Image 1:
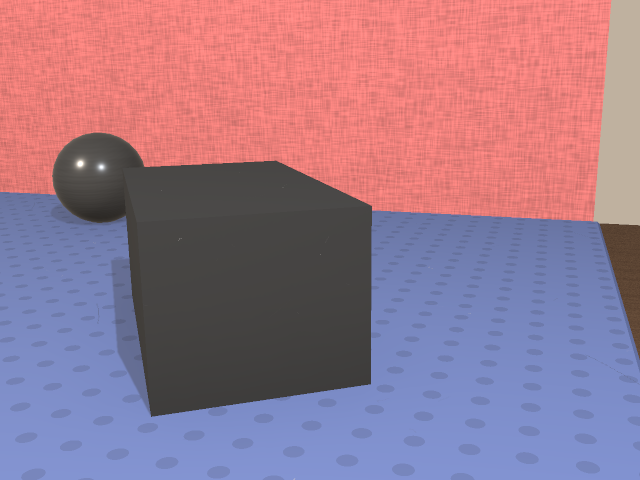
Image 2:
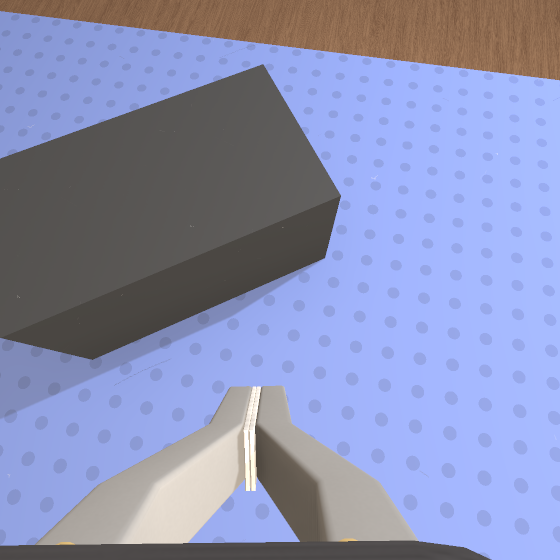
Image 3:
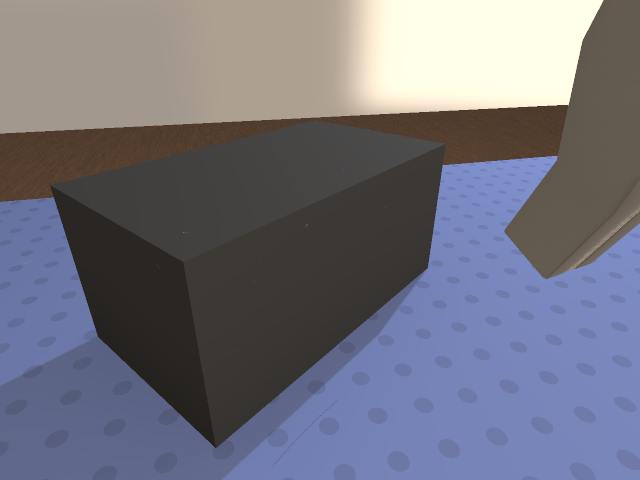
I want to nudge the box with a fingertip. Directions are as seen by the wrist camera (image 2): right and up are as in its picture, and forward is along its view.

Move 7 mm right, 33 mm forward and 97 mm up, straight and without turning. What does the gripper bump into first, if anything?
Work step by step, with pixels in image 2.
Path of the gripper's tip: (257, 409) to (277, 154)
Height above the table: 59 mm to 59 mm
After 55 mm, a finger hits the box at (246, 236).
Answer: The box

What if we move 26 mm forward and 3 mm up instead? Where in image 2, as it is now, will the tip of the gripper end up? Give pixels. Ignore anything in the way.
(261, 379)

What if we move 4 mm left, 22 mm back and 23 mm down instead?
(238, 521)

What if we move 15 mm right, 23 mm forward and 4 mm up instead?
(298, 380)

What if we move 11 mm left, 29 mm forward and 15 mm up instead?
(235, 349)
